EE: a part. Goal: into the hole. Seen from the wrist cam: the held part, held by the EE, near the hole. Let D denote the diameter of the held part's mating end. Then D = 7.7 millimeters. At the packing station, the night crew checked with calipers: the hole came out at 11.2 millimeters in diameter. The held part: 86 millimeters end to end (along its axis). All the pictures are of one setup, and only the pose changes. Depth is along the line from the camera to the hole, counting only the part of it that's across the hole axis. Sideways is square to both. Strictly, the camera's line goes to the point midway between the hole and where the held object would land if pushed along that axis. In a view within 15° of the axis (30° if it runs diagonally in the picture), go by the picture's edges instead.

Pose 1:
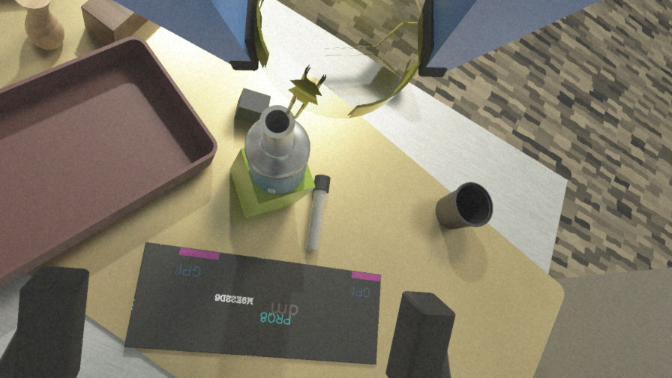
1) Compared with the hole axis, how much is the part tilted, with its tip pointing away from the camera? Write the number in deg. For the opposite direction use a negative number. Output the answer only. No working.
+3
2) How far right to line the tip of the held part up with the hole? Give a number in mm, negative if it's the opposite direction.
-7
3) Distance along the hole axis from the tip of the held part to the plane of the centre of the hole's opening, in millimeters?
11 mm

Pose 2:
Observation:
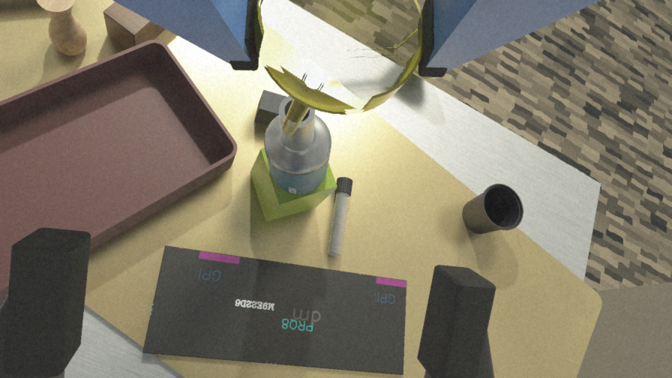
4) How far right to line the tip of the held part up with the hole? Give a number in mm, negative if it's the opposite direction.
+4
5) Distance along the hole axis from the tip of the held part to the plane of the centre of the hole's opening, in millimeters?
1 mm

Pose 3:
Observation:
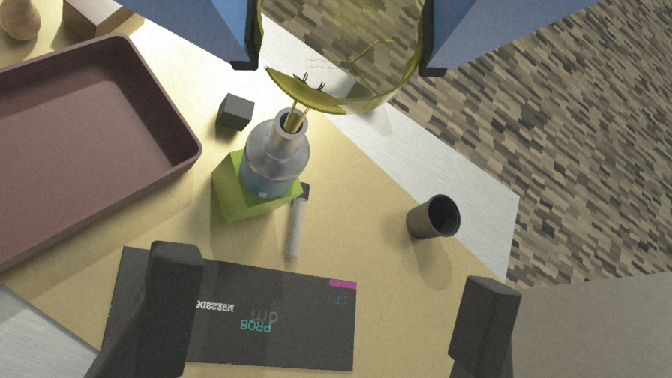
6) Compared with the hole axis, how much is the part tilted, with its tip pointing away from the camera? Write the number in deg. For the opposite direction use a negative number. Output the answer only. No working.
0
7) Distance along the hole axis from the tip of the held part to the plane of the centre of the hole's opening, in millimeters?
13 mm

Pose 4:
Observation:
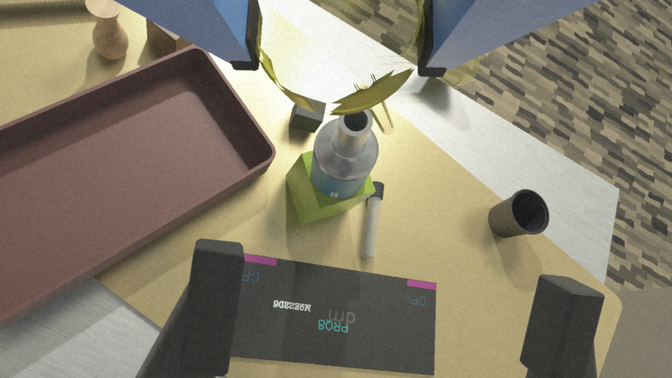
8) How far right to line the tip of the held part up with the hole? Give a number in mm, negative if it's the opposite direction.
-14
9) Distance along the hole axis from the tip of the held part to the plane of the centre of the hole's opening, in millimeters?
11 mm
